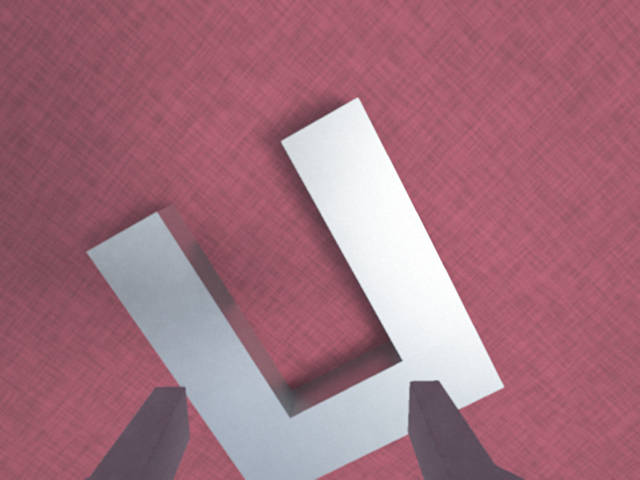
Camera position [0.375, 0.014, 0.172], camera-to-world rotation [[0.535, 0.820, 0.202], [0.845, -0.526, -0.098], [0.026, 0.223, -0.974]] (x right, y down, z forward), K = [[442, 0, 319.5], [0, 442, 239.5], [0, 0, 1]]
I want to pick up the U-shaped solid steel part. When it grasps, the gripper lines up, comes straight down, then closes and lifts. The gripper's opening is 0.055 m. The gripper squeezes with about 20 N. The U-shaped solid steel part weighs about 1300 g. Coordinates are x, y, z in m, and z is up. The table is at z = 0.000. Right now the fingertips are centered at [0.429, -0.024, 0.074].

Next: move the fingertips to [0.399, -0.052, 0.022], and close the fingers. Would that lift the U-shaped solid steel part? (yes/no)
no
